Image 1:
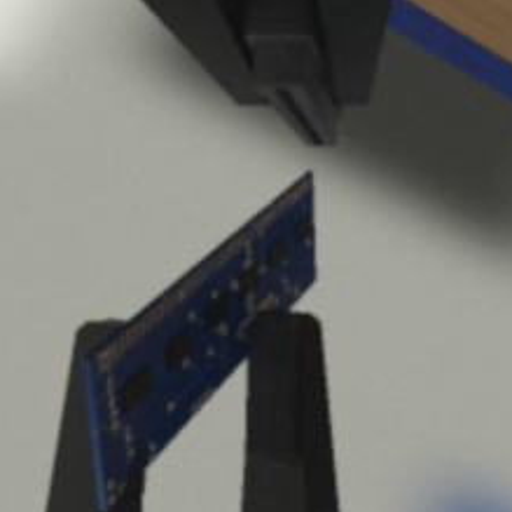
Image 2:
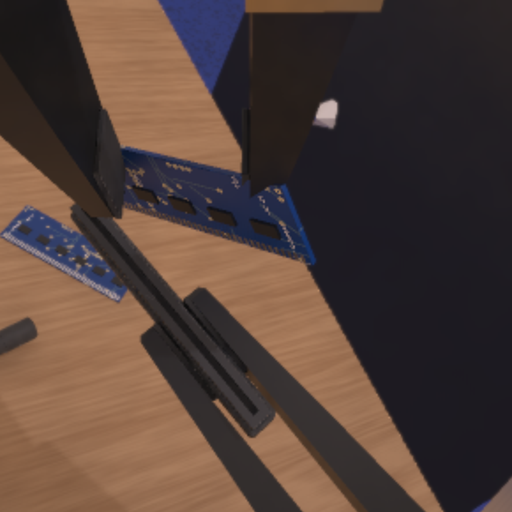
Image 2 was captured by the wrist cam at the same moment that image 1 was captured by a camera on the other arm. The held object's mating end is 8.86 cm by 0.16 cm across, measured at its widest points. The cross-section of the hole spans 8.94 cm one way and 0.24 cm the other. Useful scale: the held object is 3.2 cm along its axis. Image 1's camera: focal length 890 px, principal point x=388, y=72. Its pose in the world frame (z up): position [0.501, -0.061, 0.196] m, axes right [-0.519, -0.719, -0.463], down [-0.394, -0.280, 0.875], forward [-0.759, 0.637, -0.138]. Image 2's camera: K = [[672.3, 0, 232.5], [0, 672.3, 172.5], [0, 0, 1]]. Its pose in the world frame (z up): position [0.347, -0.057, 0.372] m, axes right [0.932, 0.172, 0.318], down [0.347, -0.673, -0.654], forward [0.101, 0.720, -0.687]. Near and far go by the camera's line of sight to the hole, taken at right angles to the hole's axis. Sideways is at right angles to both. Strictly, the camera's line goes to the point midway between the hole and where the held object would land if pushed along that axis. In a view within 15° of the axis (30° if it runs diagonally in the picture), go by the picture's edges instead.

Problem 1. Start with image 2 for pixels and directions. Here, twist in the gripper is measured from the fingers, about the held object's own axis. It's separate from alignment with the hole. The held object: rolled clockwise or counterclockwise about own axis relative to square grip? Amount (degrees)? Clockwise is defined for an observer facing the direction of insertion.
31.0° clockwise

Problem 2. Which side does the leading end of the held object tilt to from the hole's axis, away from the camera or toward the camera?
Toward

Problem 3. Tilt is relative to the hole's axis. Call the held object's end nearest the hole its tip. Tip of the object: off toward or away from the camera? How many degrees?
Toward, 25.1°

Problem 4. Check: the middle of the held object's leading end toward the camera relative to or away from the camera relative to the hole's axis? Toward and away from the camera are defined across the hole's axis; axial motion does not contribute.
Away

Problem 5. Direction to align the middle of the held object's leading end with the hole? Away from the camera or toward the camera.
Toward
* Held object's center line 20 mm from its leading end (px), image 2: x=159, y=180
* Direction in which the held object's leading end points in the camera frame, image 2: [0.31, 0.66, 0.68]
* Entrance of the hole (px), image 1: x=304, y=123
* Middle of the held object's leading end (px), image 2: x=185, y=224

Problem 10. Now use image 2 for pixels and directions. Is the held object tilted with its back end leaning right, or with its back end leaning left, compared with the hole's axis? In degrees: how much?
9.2° left

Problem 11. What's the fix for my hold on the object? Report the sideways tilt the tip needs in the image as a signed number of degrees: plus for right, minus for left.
-9.2°
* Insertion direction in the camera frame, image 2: [0.02, 0.40, 0.92]
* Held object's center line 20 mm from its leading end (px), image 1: x=226, y=327
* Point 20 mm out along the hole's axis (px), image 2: x=156, y=287
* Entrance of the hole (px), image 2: x=164, y=302
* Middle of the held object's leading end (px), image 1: x=221, y=244
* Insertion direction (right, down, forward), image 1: [0.00, -0.98, 0.18]
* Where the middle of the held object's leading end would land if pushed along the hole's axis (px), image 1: x=225, y=128

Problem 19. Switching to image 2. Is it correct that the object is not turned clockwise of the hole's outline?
Yes

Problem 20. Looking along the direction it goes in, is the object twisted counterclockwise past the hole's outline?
Yes.
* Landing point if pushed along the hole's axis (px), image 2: x=191, y=249

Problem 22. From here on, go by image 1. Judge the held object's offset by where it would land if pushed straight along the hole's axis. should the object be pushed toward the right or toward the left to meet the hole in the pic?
toward the right

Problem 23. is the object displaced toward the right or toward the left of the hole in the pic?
toward the left

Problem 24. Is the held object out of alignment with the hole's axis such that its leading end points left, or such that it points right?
Left

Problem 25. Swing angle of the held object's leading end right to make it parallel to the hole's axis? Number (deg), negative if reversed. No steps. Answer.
3.8
